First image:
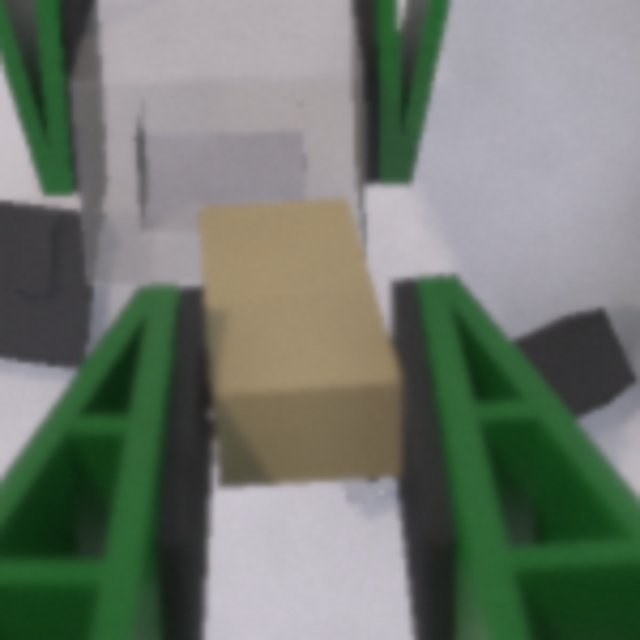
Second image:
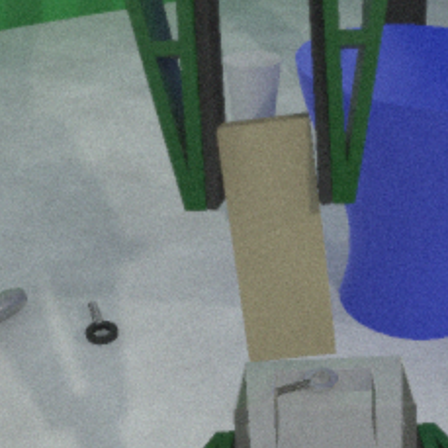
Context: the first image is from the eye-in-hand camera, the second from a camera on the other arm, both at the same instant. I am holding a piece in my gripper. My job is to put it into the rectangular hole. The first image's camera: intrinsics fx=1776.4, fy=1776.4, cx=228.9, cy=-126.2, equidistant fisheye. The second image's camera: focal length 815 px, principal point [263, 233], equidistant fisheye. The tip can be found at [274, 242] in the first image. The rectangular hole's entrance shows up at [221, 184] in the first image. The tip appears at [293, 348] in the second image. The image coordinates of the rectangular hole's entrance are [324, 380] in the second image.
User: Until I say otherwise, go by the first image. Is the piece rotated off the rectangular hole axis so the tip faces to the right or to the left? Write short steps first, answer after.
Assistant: Tip at [274, 242]
30 mm back along its center line: [303, 402]
If it were straight, that would be at [275, 422]
The difference has a component of 27.2 px to the right
At about 13.89 px/mm, that's 27.2 / 13.89 = 2.0 mm
Its rear end leans asin(2.0 / 30) = 4° that way, so its tip points to the left
=> left

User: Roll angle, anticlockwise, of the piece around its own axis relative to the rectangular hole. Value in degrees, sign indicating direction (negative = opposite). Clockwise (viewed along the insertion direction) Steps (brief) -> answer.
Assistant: Across its tip, its midline runs from [200, 246] to [348, 237]
Matched to the rectangular hole, that would run from [200, 246] to [348, 237]
So it's rolled about 0°
=> 0

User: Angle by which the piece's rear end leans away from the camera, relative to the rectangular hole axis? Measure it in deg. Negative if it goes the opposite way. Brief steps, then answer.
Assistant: If it were straight, the piece would be seen about 26° from end-on
It's seen about 23° from end-on
Its rear end leans 26 - 23 = 3° nearer to the camera, so its tip points further from the camera
=> -3

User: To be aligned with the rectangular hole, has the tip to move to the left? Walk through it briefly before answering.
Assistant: Tip at [274, 242], rectangular hole at [221, 184]
Gap along the axis ≈ 3.9 mm
Pushed straight in, it lands at [274, 223]
Its miss has a component of 53.7 px to the right
Scale that way ≈ 11.22 px/mm
Offset = 53.7 / 11.22 = 4.8 mm
=> yes

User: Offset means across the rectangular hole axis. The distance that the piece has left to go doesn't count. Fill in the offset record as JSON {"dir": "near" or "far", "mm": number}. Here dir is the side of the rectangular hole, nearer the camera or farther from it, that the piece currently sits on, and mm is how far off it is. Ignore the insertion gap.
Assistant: {"dir": "far", "mm": 3.7}

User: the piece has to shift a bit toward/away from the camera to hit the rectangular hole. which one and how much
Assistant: toward, 3.7 mm
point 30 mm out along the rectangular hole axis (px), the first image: [211, 350]
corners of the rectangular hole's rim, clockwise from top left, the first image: [134, 138], [303, 132], [306, 229], [141, 234]
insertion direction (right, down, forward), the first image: [0.02, -0.25, 0.97]
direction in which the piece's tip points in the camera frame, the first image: [-0.05, -0.19, 0.98]
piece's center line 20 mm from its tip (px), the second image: [277, 222]
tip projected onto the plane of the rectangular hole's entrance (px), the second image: [294, 372]
